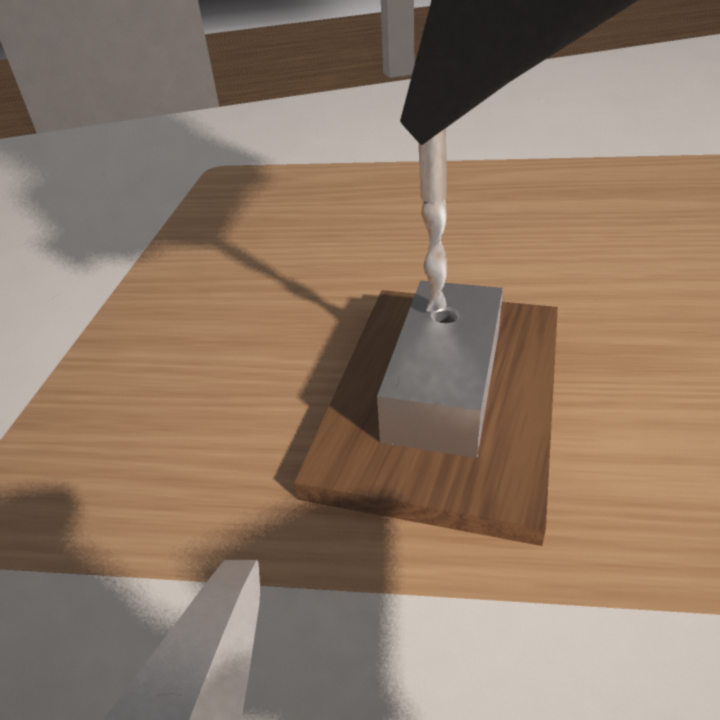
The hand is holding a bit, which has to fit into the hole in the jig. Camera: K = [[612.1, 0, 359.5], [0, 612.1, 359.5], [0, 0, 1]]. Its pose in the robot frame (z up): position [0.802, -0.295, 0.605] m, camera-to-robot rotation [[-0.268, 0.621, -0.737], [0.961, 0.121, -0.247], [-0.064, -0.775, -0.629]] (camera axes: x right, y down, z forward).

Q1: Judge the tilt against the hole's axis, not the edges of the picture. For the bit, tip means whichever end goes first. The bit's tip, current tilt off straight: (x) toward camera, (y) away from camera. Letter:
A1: y

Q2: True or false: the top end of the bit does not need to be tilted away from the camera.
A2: False

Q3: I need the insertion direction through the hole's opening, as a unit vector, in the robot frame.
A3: [0.00, 0.00, -1.00]

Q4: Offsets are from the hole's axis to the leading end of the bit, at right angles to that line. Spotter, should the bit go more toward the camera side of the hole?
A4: Yes

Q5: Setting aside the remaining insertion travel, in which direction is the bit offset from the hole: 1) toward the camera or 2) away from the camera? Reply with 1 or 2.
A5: 2

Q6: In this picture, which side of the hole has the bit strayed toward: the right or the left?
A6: It has strayed toward the left.

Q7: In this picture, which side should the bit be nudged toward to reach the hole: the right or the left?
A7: It should be nudged toward the right.

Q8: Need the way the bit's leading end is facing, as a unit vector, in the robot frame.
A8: [-0.05, 0.03, -1.00]

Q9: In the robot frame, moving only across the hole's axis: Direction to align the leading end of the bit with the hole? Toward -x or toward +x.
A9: +x

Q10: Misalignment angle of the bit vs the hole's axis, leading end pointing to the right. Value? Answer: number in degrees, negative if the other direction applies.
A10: +2

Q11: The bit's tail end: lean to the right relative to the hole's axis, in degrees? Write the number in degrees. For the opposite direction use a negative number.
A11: -2

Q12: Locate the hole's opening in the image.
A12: (445, 314)

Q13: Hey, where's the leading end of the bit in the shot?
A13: (436, 307)

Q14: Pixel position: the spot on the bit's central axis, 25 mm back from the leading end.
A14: (434, 236)

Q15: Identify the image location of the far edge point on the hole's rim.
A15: (445, 308)

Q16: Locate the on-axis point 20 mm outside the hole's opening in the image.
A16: (446, 257)

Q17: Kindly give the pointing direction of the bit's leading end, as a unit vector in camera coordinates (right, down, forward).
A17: [0.10, 0.74, 0.66]

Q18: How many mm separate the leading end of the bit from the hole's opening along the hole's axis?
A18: 1.8 mm

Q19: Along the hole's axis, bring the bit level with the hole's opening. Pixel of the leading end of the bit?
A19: (436, 312)

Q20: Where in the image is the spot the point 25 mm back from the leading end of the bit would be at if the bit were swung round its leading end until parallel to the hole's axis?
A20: (437, 234)
